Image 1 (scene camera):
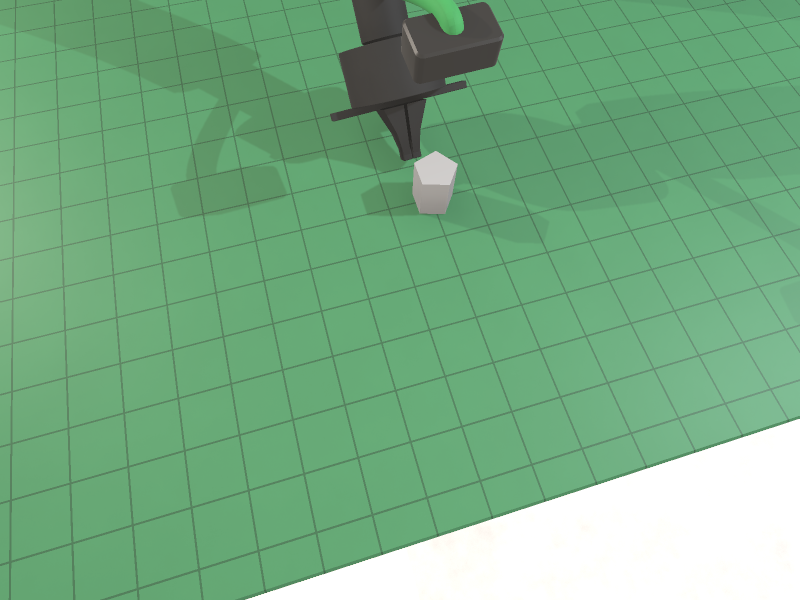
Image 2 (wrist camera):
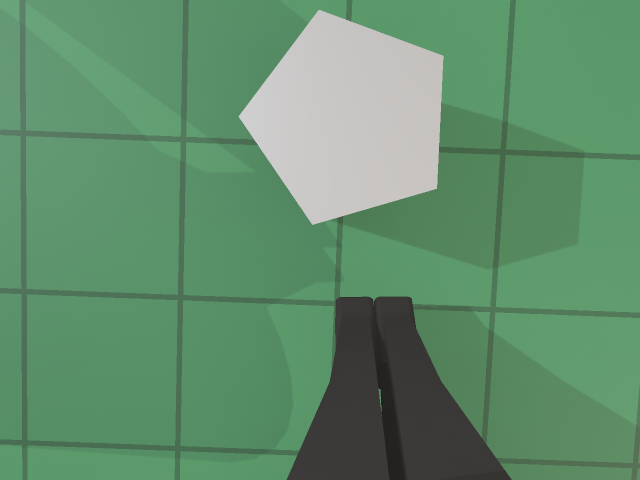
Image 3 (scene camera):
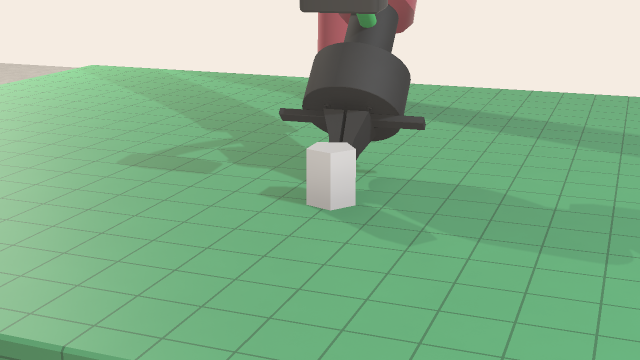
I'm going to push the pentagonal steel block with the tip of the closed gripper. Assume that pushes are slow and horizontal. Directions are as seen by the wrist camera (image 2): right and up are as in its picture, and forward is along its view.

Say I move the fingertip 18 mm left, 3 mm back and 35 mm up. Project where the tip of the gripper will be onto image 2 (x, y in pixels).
(288, 154)

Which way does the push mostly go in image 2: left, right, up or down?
up

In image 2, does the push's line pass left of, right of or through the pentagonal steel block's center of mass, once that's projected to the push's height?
Left of it

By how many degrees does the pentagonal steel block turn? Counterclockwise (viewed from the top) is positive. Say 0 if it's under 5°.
-38

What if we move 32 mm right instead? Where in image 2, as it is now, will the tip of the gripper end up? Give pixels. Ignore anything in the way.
(517, 312)

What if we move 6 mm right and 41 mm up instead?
(399, 127)

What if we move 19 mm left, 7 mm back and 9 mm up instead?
(282, 272)
